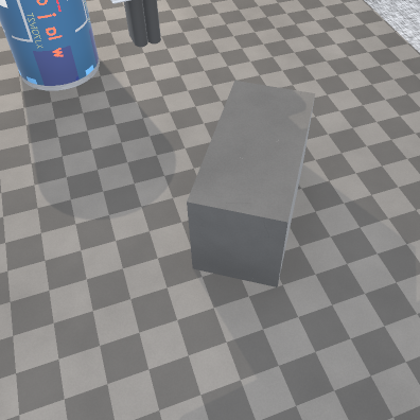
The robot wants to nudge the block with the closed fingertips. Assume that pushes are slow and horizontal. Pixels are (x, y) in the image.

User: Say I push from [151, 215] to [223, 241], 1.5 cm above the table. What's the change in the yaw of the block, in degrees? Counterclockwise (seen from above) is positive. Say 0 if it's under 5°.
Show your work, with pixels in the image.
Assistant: In the image, it goes mostly right.
The center of mass is at [255, 179]. Projected to the push's height, it's at [253, 196].
The push's line passes below the center of mass.
Pushing right, below the center of mass, turns it counterclockwise.
Answer: 32
